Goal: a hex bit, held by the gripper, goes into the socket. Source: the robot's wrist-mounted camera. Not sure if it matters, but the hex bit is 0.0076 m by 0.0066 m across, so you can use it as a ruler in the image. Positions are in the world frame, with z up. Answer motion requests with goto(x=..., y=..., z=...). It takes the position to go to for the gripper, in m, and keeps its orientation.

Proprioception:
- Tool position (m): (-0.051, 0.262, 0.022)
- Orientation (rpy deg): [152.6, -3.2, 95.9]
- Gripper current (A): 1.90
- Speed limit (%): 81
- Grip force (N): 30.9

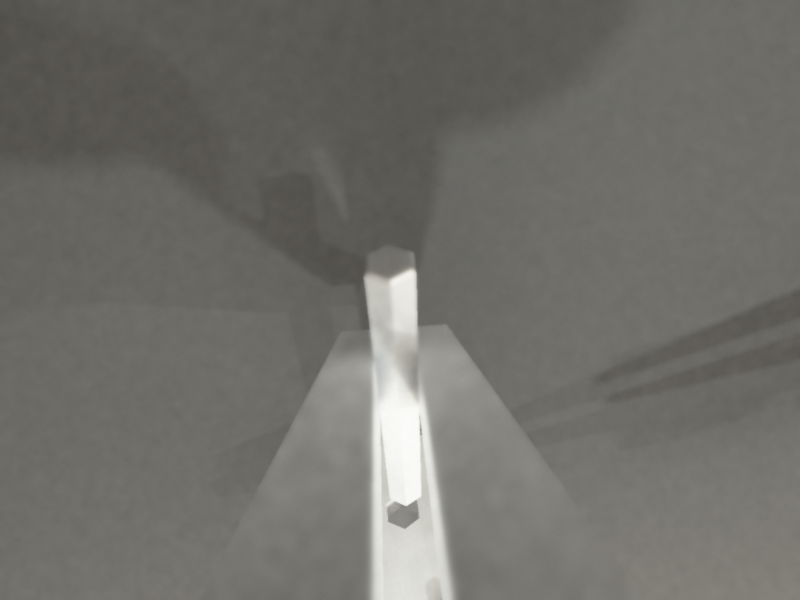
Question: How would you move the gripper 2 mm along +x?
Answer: goto(x=-0.049, y=0.262, z=0.022)
